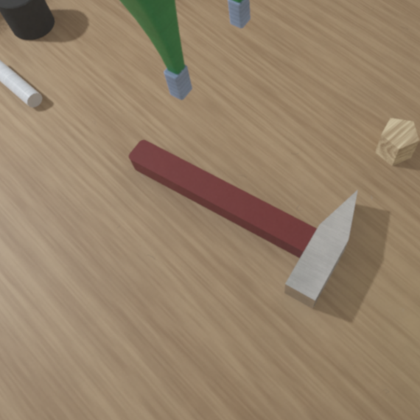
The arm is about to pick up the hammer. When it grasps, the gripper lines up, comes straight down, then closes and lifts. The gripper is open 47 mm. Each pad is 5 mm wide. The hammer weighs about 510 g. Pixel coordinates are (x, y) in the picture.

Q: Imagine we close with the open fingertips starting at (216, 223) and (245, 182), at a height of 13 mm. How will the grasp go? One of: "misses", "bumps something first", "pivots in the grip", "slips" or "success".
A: pivots in the grip
